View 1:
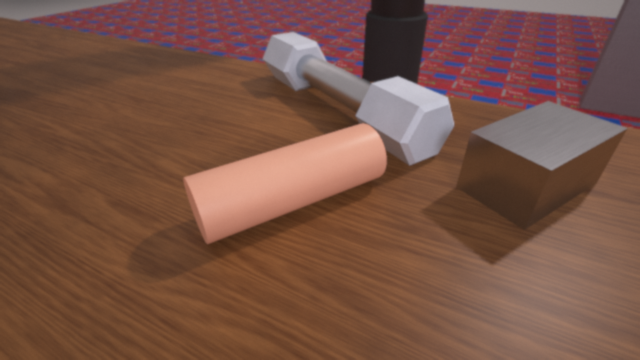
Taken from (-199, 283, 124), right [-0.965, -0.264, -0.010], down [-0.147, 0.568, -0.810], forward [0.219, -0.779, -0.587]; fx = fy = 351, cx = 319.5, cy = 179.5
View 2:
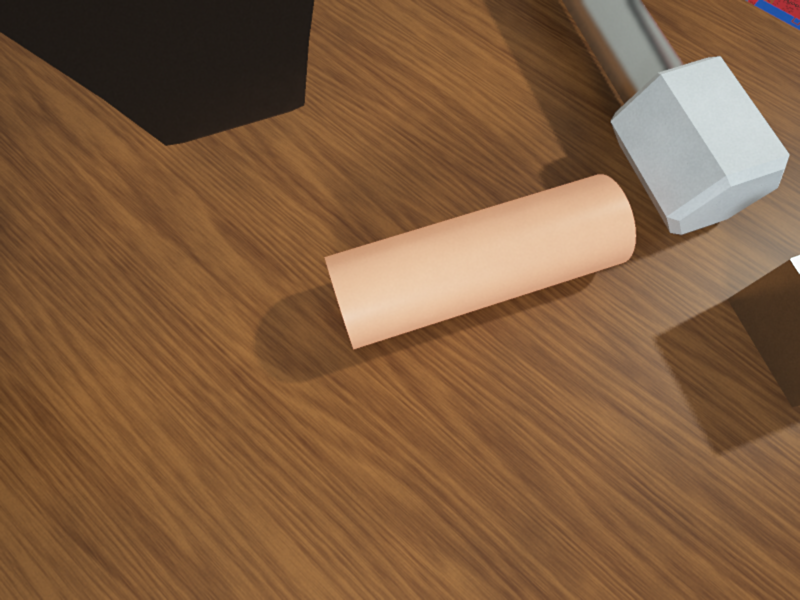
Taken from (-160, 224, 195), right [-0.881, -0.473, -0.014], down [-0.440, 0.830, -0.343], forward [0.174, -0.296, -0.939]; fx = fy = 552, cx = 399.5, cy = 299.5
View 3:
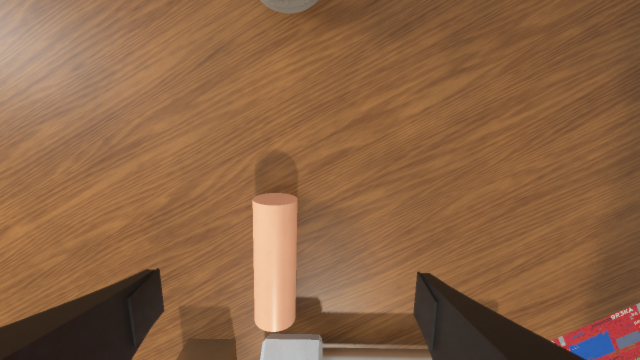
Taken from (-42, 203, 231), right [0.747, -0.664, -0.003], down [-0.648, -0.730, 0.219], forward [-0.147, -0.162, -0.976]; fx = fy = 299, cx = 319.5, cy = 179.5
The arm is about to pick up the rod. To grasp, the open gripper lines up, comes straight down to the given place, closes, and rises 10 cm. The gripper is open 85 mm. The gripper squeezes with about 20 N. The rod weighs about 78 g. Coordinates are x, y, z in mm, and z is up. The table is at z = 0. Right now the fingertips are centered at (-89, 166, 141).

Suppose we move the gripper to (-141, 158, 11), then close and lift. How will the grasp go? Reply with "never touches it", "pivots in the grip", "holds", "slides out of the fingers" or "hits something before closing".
holds

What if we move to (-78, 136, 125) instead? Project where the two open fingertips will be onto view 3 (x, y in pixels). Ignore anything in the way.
(258, 298) and (470, 301)

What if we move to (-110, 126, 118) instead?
(225, 348) and (417, 351)

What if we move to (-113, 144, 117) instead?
(191, 324) and (385, 327)

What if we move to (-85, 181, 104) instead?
(185, 213) and (376, 216)
